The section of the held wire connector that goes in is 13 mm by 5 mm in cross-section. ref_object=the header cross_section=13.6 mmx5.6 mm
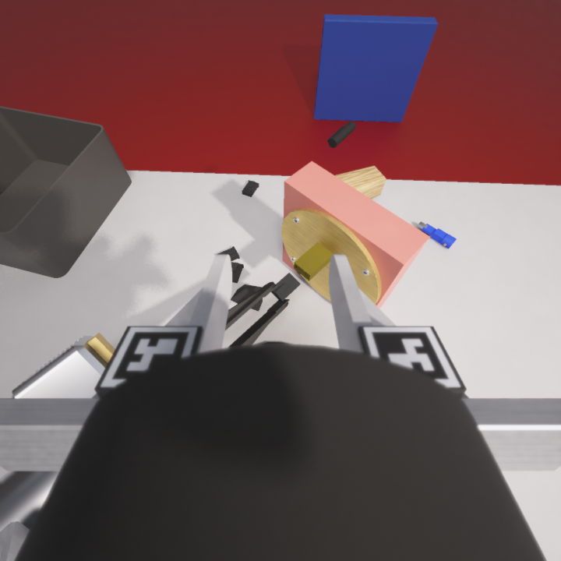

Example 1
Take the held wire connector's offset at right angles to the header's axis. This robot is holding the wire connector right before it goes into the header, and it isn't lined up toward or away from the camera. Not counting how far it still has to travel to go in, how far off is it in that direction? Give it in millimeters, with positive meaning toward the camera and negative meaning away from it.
-8.1 mm
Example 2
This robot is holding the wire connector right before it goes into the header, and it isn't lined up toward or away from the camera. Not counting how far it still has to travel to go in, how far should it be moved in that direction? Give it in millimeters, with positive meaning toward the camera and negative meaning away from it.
+8.1 mm
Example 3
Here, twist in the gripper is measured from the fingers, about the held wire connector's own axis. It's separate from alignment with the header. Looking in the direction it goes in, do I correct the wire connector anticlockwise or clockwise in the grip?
clockwise
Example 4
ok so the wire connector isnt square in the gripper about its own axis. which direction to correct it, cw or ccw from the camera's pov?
cw
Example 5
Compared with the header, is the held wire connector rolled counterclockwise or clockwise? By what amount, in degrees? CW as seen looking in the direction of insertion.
Can't tell exactly from this view: somewhere between 36 degrees clockwise and 7 degrees clockwise. I'd look again from closer, or from another side.
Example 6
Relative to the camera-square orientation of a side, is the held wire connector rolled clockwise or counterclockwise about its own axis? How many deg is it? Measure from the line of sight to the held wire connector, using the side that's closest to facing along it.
Hard to tell from this view: probably between 16 degrees clockwise and 13 degrees counterclockwise. I'd look again from closer, or from another side.
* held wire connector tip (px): (294, 278)
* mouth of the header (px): (301, 271)
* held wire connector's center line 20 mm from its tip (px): (276, 294)
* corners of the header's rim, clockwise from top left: (295, 264), (308, 275), (307, 278), (295, 268)
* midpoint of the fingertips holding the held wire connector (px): (279, 291)
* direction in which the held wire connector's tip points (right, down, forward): [0.70, -0.62, 0.36]
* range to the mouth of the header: 24.3 cm
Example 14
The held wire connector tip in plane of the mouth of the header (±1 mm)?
no
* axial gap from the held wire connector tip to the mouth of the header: 5.2 mm
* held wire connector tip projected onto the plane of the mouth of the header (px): (298, 274)
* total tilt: 0 degrees
